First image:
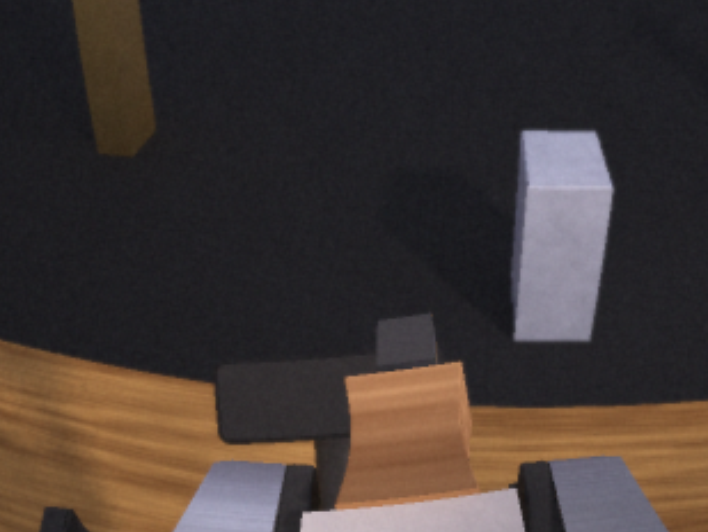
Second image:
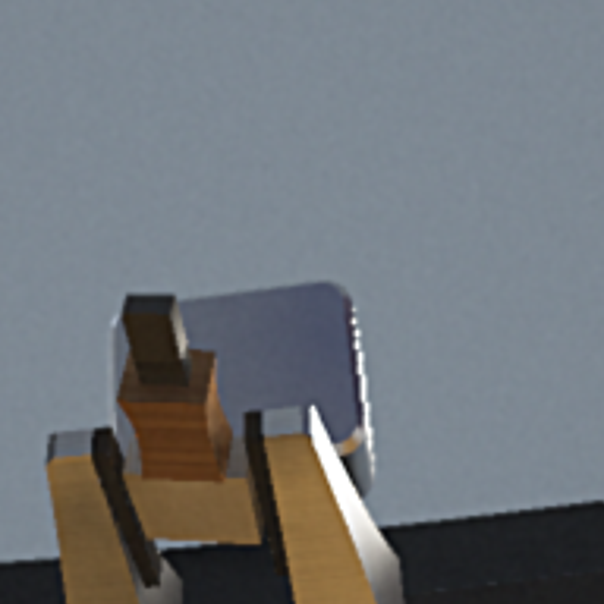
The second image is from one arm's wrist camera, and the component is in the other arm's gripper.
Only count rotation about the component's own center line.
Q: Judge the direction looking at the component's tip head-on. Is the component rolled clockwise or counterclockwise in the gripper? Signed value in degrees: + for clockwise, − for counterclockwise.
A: 8
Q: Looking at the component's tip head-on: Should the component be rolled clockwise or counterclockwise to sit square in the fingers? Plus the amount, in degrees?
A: 8° counterclockwise
